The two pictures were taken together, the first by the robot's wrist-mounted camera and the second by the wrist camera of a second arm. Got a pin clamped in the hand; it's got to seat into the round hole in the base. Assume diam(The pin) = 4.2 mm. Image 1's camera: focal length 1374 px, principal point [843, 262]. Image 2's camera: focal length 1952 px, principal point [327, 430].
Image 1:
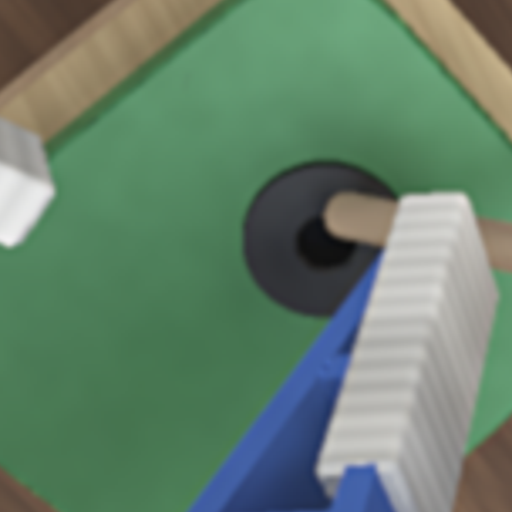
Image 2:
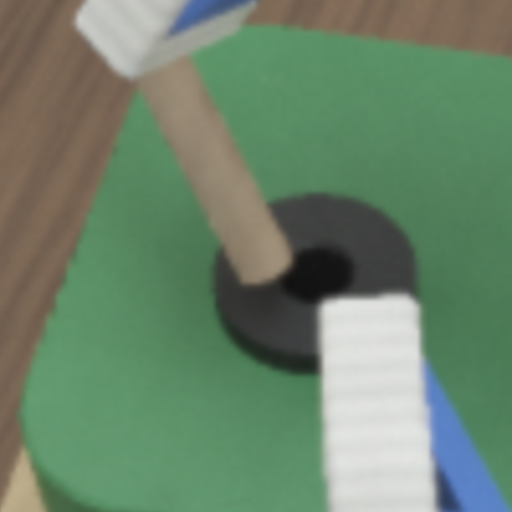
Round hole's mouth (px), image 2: [314, 271]
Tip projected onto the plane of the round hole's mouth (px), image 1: [344, 211]
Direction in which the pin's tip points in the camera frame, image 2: [0.41, 0.78, 0.48]
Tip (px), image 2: [266, 267]
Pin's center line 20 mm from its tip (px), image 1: [483, 242]
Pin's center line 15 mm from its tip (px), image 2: [175, 93]
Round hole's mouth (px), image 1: [328, 243]
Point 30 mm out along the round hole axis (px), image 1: [339, 347]
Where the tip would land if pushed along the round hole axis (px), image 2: [267, 278]
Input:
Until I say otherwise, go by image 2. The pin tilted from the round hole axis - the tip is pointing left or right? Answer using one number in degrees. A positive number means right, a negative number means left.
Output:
20.3
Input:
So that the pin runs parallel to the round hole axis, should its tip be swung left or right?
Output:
Left
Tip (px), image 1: [345, 214]
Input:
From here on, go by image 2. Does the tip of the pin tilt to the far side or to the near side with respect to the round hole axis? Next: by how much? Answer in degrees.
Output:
Near side, 26.1 degrees
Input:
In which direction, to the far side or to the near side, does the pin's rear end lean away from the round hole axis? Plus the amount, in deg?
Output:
Far side, 26.1 degrees
